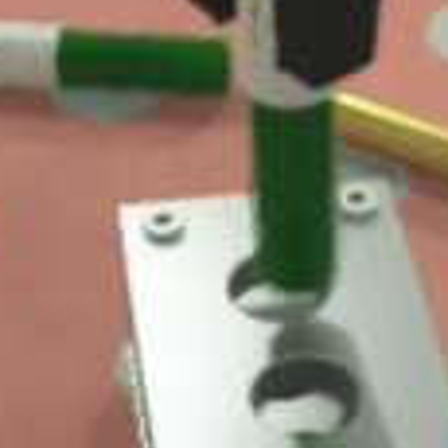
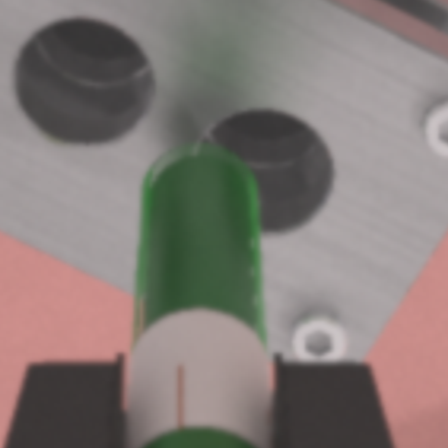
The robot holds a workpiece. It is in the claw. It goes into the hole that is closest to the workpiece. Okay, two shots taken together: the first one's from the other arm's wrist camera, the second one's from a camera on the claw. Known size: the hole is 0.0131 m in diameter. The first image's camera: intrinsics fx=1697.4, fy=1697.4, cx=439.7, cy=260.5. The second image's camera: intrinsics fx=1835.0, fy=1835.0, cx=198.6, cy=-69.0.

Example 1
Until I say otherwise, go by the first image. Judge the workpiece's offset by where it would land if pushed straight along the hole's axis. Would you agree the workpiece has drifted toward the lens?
Yes
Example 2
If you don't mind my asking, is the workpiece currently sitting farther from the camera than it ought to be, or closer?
closer
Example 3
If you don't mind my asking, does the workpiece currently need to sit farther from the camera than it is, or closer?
farther
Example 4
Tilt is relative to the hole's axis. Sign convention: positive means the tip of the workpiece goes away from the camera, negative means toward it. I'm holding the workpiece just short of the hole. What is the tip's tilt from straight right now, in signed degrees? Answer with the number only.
-3
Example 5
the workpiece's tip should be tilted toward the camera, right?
no
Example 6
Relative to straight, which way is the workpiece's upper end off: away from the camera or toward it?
Its upper end is off away from the camera.
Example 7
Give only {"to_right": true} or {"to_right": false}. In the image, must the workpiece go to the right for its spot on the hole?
{"to_right": false}
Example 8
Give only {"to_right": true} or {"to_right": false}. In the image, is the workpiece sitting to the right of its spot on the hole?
{"to_right": true}
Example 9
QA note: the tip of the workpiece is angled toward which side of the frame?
Right
